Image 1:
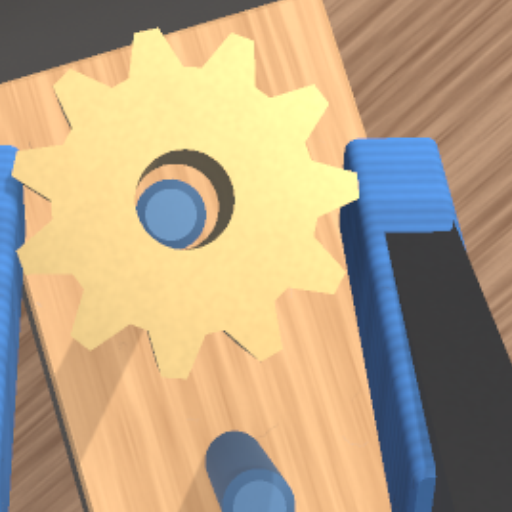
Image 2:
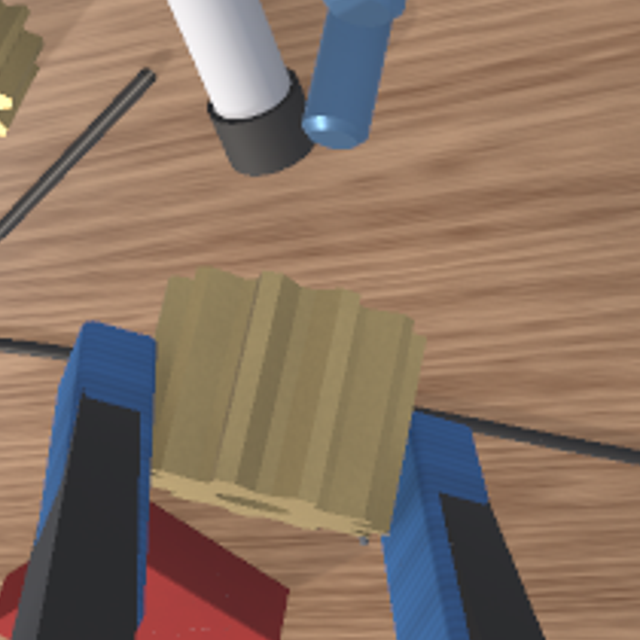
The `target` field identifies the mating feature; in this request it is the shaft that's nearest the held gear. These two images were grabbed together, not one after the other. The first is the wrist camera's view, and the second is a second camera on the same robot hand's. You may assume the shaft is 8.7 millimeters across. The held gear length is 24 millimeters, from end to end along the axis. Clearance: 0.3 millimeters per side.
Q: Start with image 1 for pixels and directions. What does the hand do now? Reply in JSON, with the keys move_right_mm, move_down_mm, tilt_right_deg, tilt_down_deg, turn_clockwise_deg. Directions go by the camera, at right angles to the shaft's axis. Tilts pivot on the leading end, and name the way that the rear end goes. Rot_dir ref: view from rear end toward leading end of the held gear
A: {"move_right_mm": 0.2, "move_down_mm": 0.2, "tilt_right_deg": 0, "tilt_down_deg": 0, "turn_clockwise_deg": 0}
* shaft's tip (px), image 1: (170, 214)
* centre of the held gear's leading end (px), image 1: (175, 207)
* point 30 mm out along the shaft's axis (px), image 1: (179, 206)
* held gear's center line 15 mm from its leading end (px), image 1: (181, 202)
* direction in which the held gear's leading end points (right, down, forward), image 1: [-0.02, 0.16, 0.99]
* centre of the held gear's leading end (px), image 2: (295, 312)
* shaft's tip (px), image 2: (332, 139)
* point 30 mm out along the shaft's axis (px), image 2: (283, 363)
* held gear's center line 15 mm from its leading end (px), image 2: (269, 430)
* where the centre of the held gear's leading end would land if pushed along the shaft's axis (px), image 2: (333, 140)
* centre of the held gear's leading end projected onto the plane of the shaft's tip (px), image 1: (169, 213)
